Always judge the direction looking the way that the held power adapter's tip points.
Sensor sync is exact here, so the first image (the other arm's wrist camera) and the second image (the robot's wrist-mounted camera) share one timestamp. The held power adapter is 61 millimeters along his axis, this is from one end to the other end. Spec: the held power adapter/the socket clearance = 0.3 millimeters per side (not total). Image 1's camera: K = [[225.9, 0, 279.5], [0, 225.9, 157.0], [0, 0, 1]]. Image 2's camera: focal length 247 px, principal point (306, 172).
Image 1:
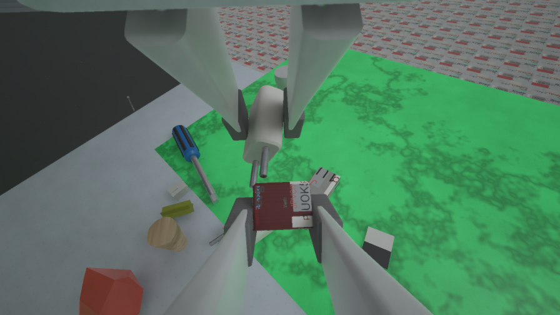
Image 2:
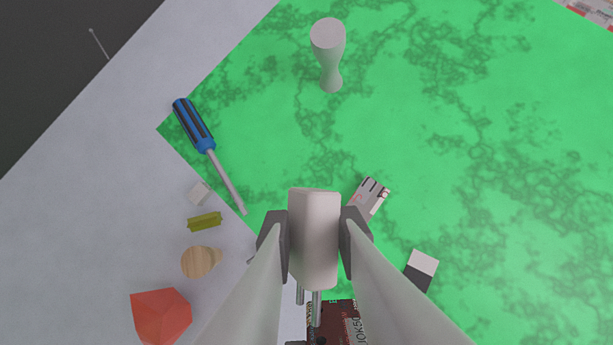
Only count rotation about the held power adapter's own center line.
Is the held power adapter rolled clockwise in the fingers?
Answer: no

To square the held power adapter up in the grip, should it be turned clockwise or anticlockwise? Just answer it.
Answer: clockwise
